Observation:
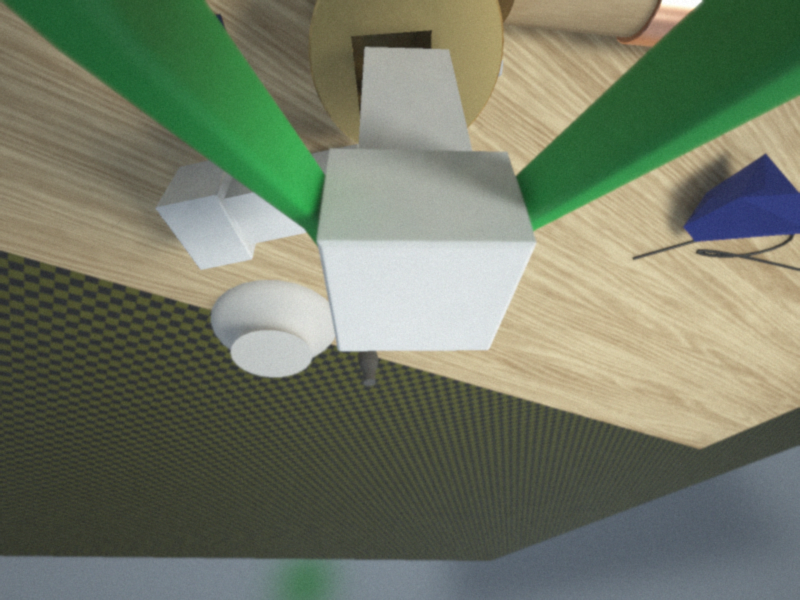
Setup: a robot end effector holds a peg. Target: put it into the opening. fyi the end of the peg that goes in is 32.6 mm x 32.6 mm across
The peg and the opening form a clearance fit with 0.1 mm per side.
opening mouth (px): [393, 77]
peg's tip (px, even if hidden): [405, 90]
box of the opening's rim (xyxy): [351, 30, 431, 119]
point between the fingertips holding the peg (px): [412, 237]
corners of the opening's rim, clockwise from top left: [351, 36], [431, 30], [430, 113], [360, 119]
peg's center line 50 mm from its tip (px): [409, 160]
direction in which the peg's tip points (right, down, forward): [-0.03, -0.81, 0.59]
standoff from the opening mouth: 0.9 cm
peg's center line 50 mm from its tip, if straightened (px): [422, 141]
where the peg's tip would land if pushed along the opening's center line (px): [402, 82]
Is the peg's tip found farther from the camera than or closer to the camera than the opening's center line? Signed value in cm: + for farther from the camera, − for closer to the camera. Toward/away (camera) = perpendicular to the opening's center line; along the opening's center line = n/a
0.3
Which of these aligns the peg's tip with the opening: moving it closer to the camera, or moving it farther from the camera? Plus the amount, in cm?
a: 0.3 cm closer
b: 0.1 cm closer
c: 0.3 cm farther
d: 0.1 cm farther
a
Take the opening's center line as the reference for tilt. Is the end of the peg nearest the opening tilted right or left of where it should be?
right
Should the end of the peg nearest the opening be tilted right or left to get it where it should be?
left
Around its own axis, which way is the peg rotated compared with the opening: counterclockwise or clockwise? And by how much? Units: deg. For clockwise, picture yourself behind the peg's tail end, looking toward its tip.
clockwise, 4 deg
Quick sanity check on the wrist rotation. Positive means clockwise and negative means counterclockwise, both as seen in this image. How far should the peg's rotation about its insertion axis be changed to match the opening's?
-4°
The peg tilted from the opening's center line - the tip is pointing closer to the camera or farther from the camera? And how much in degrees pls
closer, 6 deg
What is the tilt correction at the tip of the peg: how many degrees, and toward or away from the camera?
6° away from the camera
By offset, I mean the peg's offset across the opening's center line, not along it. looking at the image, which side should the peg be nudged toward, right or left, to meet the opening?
left
